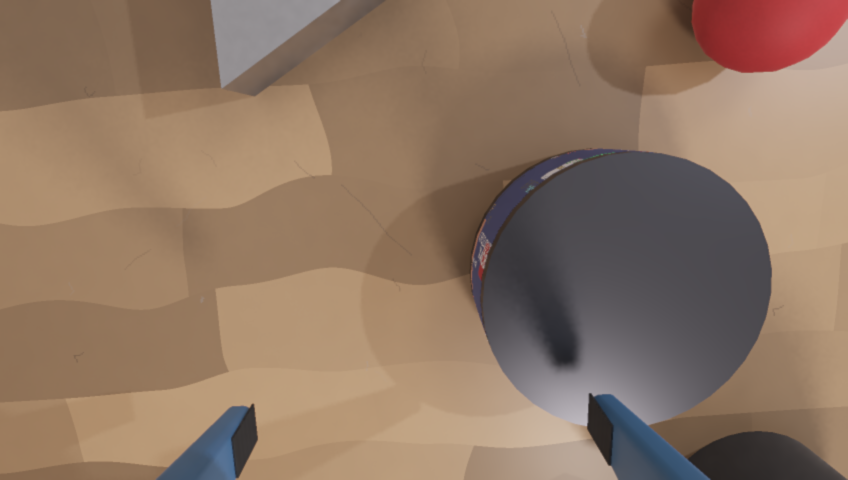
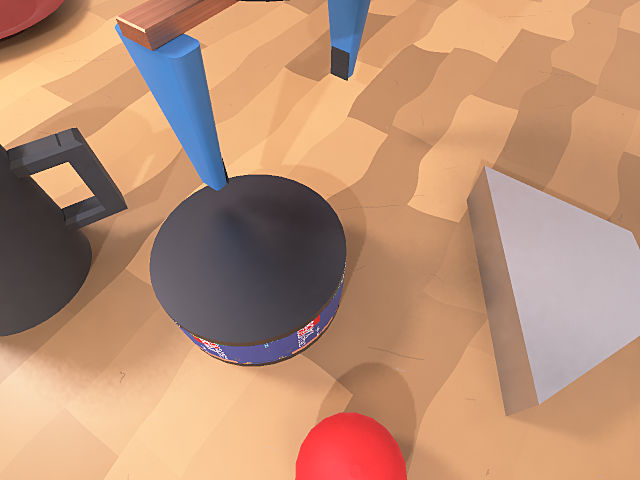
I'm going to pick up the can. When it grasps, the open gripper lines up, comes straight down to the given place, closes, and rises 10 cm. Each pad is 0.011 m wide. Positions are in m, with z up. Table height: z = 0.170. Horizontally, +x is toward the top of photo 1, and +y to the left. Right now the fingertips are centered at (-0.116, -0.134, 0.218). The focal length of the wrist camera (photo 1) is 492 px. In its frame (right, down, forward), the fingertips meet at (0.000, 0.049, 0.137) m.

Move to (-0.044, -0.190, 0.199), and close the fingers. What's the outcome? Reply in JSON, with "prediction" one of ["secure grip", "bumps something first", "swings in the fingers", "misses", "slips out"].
{"prediction": "slips out"}

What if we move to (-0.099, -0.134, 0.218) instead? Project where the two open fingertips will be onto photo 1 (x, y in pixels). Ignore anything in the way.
(251, 363) and (592, 353)
